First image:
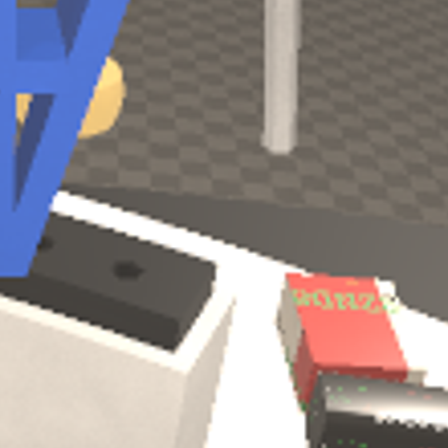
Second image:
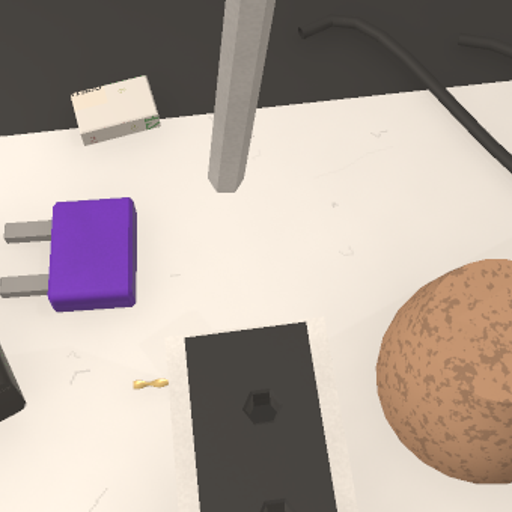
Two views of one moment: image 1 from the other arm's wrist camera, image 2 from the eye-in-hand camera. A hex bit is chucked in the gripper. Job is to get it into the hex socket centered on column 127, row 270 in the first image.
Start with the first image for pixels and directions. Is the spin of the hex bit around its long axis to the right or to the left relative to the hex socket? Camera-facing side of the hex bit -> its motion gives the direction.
Left

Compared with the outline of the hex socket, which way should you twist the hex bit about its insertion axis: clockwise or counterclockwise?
Twist it counterclockwise.

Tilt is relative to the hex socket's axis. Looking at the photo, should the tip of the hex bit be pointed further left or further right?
It should be pointed further left.

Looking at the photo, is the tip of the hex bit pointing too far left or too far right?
It's pointing too far right.

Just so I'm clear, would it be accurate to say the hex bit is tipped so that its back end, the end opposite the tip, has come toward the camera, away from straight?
Yes

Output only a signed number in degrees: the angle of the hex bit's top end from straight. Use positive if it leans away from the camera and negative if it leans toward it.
-4.8

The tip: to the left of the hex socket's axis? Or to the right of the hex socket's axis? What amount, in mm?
Right, 29.4 mm

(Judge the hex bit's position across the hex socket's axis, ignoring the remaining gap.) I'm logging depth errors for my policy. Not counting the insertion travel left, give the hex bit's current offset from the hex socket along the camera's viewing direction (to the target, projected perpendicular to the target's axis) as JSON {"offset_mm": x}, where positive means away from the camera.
{"offset_mm": -5.5}

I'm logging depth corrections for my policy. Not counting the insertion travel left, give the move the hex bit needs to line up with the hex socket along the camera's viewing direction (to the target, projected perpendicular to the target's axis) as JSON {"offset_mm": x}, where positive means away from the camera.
{"offset_mm": 5.5}
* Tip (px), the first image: (279, 146)
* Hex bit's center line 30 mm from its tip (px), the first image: (282, 24)
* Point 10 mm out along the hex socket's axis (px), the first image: (131, 236)
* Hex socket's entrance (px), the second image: (262, 406)
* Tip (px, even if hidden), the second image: (225, 179)
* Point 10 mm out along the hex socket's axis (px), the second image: (261, 390)
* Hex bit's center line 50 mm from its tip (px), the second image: (248, 17)
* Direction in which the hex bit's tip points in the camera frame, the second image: [-0.12, 0.43, 0.90]
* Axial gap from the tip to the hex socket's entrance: 43.5 mm
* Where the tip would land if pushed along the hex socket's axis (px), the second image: (237, 283)
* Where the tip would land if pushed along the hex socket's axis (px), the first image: (247, 305)

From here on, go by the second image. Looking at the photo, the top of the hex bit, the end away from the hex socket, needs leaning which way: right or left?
left

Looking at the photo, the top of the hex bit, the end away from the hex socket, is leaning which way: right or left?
right
